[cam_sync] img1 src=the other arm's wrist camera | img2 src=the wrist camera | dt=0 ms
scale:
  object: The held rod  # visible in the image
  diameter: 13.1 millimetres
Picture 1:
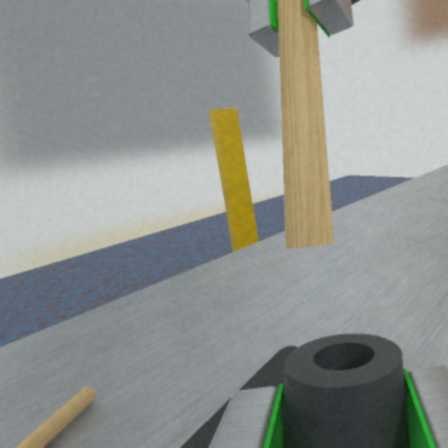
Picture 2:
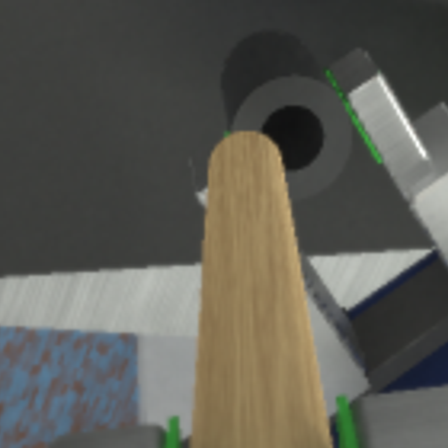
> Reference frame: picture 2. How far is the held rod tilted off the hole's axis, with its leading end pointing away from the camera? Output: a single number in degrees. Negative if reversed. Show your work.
Leading end at [245, 168]
50 mm back along its center line: [255, 352]
If it were straight, that would be at [281, 353]
The difference has a component of 10.3 px nearer to the camera
At about 8.94 px/mm, that's 10.3 / 8.94 = 1.2 mm
Its tail end leans asin(1.2 / 50) = 1° that way, so its leading end points further from the camera
Answer: 1
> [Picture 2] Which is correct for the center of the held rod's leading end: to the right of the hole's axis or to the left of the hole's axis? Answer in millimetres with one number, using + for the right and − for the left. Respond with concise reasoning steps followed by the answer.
Leading end at [245, 168], hole at [292, 138]
Gap along the axis ≈ 23.2 mm
Pushed straight in, it lands at [236, 122]
Its miss has a component of 48.8 px to the left
Scale that way ≈ 4.83 px/mm
Offset = 48.8 / 4.83 = 10.1 mm
Answer: -10.1
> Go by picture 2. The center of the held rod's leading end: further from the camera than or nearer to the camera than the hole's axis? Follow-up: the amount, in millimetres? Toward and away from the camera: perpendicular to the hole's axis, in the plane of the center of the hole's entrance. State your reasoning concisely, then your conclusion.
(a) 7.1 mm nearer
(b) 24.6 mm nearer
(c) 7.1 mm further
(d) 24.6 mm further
Picture 2: leading end at [245, 168], hole at [292, 138]
Picture 1: leading end at [310, 246], hole at [344, 355]
Let g be the gap along the axis, d the offset away from picture 2's camera, and s the offset to the right in picture 2
s ≈ -10.1 mm
In picture 2 it looks 1.4 mm out along the axis: 0.37 g + 0.92 d + 0.07 s = 1.4
In picture 1 it looks 25.0 mm out along the axis: 0.93 g - 0.35 d - 0.09 s = 25.0
Solving: g = 23.2 mm, d = -7.1 mm
Answer: a
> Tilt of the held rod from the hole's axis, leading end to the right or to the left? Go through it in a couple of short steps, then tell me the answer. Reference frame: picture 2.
Leading end at [245, 168]
50 mm back along its center line: [255, 352]
If it were straight, that would be at [281, 353]
The difference has a component of 24.9 px to the left
At about 9.24 px/mm, that's 24.9 / 9.24 = 2.7 mm
Its tail end leans asin(2.7 / 50) = 3° that way, so its leading end points to the right
Answer: Right
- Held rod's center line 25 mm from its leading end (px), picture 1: [305, 158]
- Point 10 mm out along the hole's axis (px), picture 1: [342, 306]
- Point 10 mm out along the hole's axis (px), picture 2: [299, 156]
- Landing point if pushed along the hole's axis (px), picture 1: [311, 341]
